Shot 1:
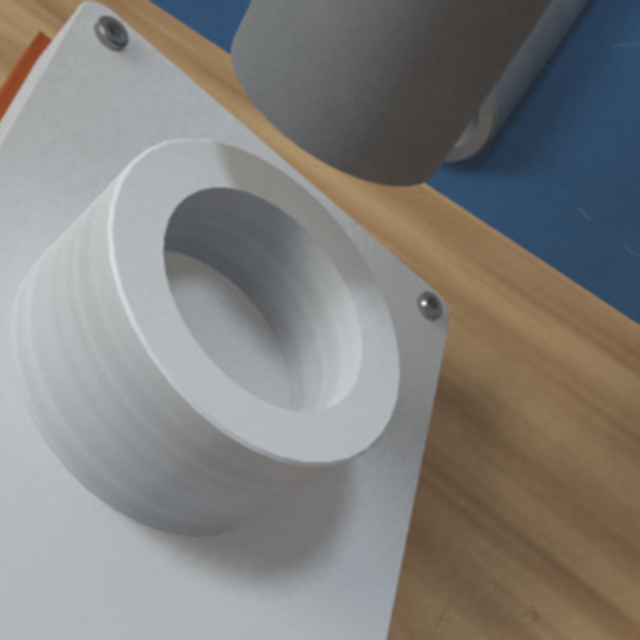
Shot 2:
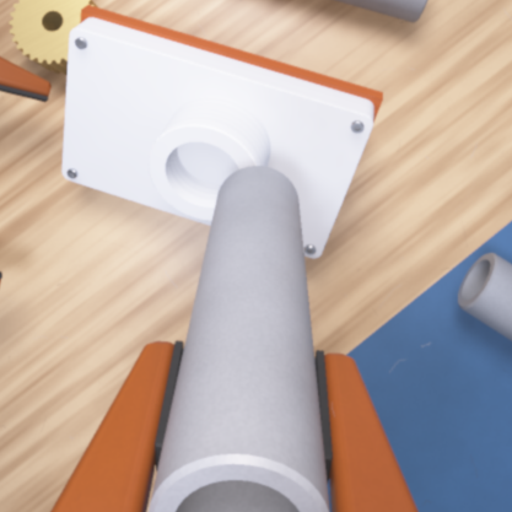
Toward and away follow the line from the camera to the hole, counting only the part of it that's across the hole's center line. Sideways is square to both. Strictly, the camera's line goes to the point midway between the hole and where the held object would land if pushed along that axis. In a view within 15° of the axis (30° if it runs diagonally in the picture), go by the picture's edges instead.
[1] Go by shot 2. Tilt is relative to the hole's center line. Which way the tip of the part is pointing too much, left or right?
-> It points too much to the left.

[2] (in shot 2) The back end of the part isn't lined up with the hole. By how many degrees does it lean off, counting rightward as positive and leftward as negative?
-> +5°

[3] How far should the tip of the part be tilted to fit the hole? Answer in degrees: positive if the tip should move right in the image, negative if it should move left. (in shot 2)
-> +5°

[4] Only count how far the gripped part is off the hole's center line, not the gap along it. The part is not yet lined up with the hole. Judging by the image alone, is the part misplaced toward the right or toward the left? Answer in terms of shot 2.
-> Toward the right

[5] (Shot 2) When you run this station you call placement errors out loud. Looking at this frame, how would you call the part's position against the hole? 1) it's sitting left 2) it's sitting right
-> 2

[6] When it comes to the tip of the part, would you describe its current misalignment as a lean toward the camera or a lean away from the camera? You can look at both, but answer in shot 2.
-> Away

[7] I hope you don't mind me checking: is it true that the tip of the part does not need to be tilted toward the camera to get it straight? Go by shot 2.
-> No

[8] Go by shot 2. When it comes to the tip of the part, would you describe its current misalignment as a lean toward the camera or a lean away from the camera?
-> Away
